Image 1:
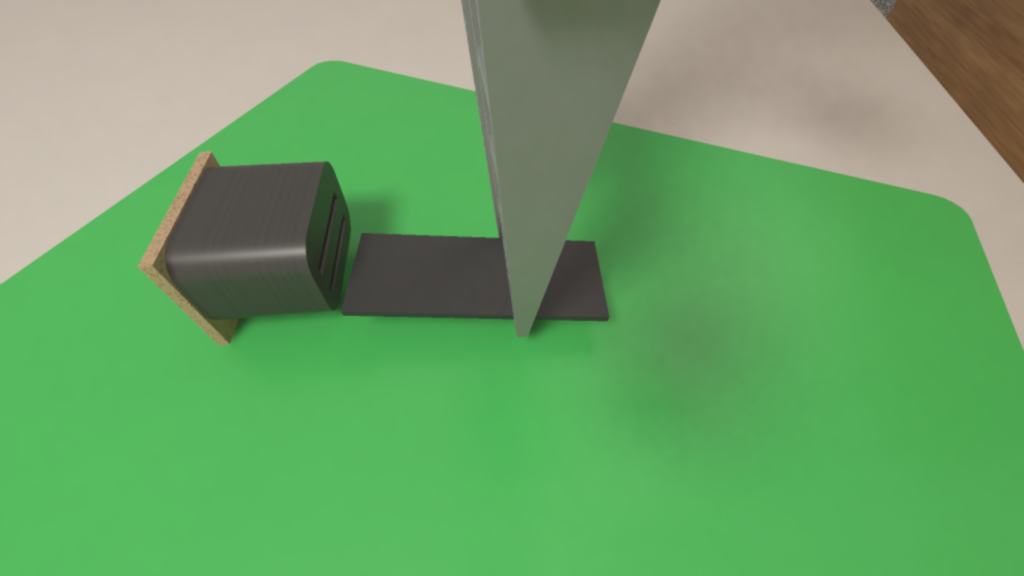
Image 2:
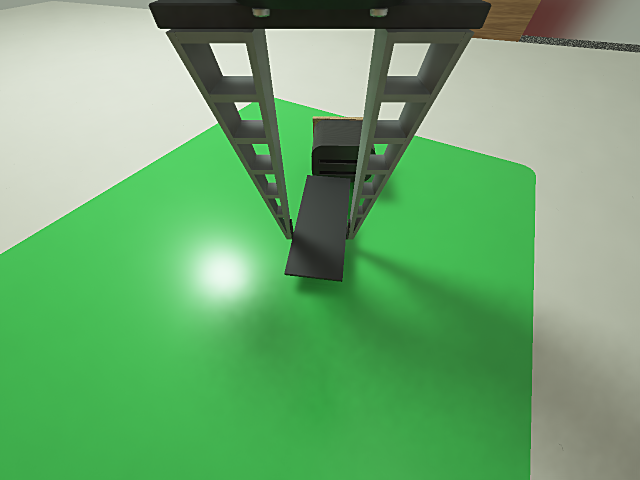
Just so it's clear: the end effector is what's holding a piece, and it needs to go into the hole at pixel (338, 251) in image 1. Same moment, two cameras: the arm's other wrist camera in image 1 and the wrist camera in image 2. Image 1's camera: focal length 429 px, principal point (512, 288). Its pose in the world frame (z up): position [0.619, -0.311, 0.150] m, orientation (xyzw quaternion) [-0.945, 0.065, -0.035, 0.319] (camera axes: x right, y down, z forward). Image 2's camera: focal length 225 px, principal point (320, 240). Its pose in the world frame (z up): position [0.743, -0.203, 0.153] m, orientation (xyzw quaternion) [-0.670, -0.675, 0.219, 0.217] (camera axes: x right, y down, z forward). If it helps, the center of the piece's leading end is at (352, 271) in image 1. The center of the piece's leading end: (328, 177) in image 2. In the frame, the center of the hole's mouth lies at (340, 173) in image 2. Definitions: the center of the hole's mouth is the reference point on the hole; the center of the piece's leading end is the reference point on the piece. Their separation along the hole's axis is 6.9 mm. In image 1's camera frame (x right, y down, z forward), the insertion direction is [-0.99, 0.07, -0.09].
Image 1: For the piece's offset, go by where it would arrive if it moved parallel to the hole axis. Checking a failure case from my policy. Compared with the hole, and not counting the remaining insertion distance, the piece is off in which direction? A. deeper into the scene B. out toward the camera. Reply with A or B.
B

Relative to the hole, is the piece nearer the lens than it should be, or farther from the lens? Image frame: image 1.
Nearer

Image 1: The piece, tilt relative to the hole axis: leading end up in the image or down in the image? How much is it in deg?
Up, 6 degrees

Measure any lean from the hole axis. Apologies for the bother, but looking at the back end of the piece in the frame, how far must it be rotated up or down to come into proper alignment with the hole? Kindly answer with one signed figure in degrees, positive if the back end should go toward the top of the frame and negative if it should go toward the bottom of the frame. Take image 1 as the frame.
+6°

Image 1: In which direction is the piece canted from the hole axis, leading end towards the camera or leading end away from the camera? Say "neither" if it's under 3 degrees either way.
neither

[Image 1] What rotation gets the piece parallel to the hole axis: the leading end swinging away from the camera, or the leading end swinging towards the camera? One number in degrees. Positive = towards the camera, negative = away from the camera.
1
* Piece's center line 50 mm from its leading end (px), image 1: (480, 275)
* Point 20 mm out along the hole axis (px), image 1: (388, 248)
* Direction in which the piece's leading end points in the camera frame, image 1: [-1.00, -0.03, -0.07]
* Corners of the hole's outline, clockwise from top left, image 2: (319, 171), (362, 172), (362, 175), (319, 174)
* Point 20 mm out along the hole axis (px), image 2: (341, 187)
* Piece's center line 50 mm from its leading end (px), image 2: (322, 220)
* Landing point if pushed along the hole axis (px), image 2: (328, 173)
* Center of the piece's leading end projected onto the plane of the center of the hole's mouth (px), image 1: (334, 272)

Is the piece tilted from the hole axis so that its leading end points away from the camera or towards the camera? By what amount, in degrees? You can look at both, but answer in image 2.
Towards, 3 degrees

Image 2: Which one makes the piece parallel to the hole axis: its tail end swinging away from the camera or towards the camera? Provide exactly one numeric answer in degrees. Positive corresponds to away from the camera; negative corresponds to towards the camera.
-3
